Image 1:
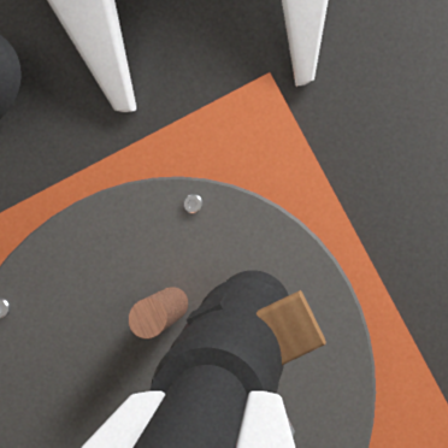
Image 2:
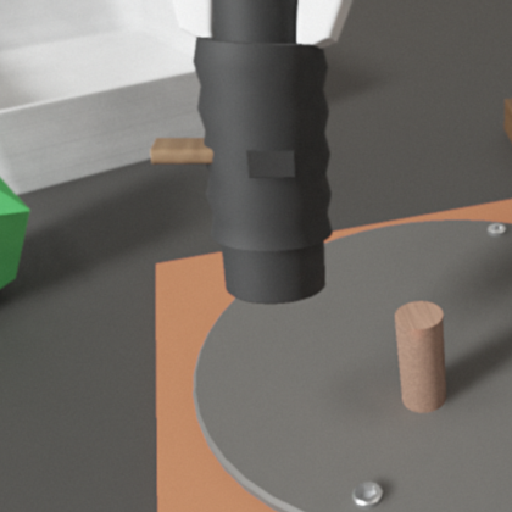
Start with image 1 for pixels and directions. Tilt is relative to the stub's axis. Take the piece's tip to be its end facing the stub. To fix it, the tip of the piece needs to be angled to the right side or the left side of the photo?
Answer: It needs to be angled to the left side.

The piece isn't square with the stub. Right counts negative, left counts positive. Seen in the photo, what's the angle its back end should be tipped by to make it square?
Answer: -2°

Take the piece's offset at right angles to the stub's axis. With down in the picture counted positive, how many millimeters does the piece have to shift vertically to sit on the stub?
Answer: 3.3 mm

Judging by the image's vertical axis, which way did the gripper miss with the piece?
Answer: Up

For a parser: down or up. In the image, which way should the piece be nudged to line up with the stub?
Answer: down

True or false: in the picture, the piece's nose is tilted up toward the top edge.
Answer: True

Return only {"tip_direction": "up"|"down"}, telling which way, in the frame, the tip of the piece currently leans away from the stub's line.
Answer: {"tip_direction": "up"}

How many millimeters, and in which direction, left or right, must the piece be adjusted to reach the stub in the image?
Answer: 26.8 mm, left
